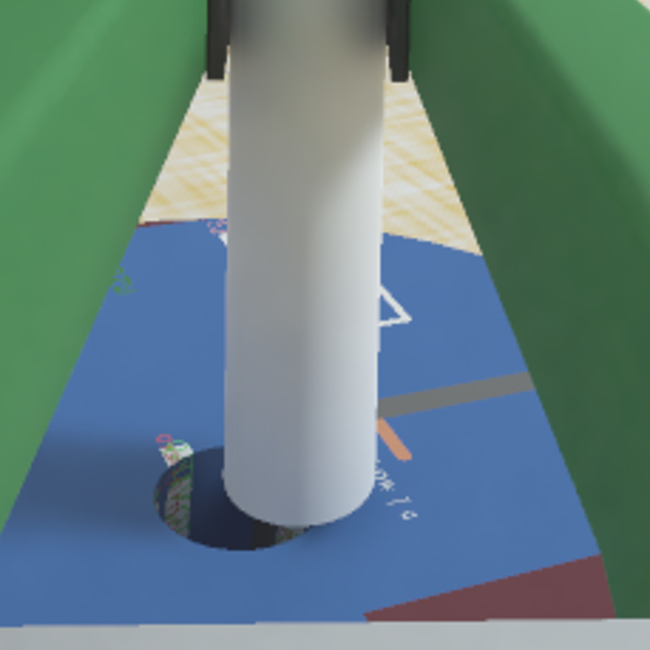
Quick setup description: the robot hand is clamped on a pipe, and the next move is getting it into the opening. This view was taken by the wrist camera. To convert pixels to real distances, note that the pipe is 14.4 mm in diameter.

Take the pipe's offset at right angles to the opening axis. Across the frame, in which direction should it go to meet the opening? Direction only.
left
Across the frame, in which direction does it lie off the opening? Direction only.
right
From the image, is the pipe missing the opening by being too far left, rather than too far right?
No
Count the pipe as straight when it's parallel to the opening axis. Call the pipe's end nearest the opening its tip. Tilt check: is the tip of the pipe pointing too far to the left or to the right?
right
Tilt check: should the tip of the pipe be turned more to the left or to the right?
left
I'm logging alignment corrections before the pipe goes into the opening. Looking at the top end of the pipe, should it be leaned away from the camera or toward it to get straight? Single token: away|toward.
away
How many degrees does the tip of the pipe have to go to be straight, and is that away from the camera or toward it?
3°, toward the camera
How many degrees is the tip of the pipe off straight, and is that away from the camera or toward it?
3°, away from the camera
